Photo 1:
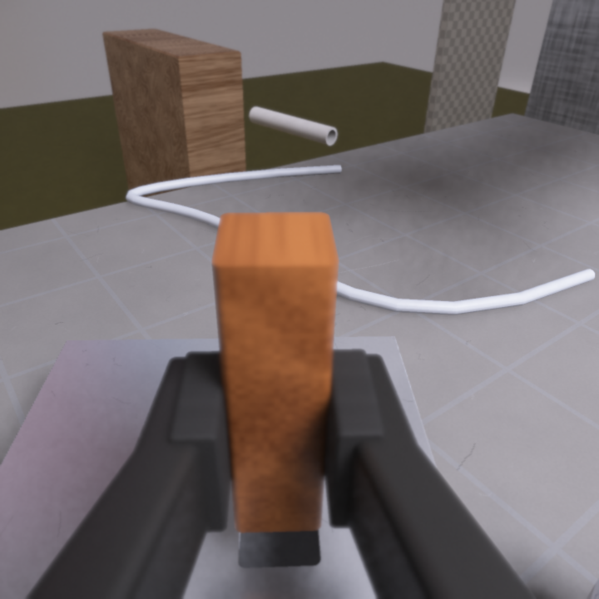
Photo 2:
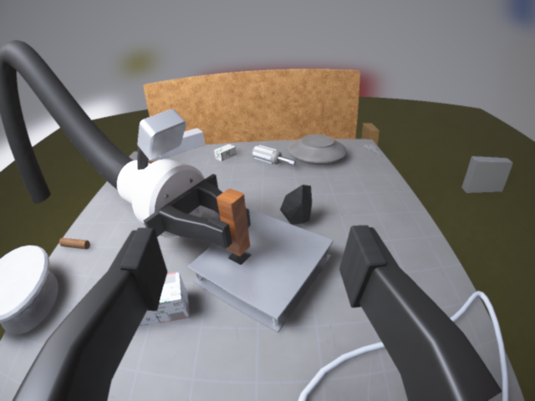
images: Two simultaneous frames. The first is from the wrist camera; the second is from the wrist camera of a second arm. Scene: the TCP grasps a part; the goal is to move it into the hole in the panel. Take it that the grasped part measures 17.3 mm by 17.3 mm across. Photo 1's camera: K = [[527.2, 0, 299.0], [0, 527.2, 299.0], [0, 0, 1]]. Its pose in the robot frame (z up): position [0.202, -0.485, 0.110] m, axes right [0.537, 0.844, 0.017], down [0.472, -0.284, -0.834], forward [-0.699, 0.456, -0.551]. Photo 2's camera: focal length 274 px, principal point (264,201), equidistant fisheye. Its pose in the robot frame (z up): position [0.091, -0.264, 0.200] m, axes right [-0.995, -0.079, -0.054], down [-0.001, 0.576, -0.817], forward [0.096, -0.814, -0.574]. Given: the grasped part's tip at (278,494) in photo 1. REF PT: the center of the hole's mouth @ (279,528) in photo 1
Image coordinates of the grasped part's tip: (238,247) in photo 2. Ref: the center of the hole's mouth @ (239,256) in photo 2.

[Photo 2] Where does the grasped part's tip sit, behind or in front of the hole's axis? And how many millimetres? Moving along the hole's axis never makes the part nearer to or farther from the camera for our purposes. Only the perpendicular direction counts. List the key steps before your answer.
Photo 2: bottom at (238,247), hole at (239,256)
Photo 1: bottom at (278,494), hole at (279,528)
Let g be the gap along the axis, d the offset away from photo 2's camera, and s the offset to the right in photo 2
s ≈ 0.2 mm
In photo 2 it looks 8.6 mm out along the axis: 0.7 g + 0.72 d = 8.6
In photo 1 it looks 6.7 mm out along the axis: 0.55 g - 0.6 d + 0.59 s = 6.7
Solving: g = 12.1 mm, d = 0.2 mm
Final answer: Behind, 0.2 mm

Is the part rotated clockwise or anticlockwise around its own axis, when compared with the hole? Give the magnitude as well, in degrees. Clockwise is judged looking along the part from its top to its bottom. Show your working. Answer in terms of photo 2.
Across its bottom, its midline runs from (232,252) to (243,242)
Matched to the hole, that would run from (232,252) to (243,242)
So it's rolled about 0°
Final answer: 0°
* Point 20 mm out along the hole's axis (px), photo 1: (278,470)
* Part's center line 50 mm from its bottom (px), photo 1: (275,296)
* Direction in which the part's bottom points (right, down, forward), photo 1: [-0.02, 0.83, 0.55]
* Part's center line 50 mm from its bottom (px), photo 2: (231,205)
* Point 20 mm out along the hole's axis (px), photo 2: (237,241)
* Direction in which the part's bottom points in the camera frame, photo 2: [0.05, 0.82, 0.57]
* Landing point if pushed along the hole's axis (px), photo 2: (239,256)
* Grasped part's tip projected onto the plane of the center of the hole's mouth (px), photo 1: (278,528)
